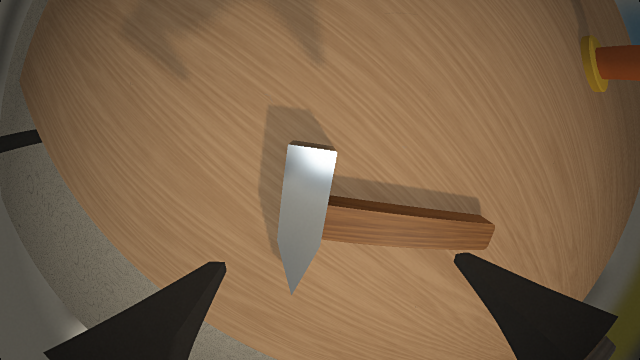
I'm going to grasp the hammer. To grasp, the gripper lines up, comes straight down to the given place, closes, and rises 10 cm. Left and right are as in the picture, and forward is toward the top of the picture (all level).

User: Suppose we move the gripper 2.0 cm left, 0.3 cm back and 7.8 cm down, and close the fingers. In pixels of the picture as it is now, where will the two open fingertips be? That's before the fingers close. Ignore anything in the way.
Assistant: (240, 201) and (369, 200)

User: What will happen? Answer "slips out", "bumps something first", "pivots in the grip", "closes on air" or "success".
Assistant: success

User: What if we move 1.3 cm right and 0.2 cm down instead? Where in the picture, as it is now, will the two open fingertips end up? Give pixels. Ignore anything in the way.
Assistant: (259, 265) and (475, 251)

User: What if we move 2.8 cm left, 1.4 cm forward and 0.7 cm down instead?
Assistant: (167, 222) and (391, 225)
